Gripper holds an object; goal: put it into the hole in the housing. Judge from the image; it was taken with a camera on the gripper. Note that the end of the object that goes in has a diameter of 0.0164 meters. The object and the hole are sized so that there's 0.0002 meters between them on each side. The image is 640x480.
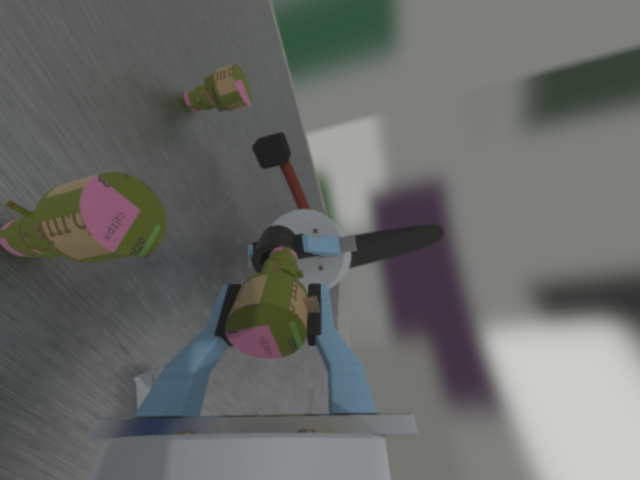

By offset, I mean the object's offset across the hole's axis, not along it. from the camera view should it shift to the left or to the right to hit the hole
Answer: to the left
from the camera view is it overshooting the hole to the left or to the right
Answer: to the right
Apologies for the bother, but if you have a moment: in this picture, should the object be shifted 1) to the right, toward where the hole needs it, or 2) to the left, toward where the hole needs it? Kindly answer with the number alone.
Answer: 2
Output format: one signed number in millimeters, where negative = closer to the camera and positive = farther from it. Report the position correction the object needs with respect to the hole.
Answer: 12.0
